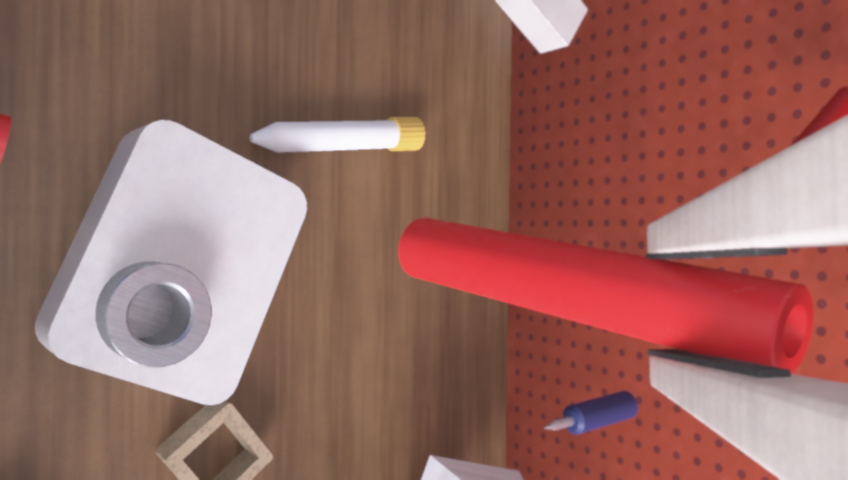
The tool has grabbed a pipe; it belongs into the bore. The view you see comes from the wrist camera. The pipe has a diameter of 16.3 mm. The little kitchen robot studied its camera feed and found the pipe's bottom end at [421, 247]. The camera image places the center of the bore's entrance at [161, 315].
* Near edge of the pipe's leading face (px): [399, 243]
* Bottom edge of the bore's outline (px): [156, 346]
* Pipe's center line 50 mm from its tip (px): [573, 281]
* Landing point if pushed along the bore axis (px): [337, 244]
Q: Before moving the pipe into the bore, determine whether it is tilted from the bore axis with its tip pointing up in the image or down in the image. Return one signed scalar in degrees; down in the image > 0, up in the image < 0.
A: -6
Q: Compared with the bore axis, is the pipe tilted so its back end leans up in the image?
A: No
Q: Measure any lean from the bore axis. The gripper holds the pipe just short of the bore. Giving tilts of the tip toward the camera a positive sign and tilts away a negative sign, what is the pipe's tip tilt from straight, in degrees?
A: +7°
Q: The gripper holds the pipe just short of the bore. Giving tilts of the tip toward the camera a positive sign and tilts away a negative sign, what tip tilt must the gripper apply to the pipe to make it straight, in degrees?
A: -7°
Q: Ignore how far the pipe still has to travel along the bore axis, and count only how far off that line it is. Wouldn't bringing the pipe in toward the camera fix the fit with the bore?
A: Yes
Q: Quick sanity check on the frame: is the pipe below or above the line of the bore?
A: Above
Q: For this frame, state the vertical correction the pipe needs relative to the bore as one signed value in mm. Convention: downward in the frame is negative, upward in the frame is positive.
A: -27.6 mm
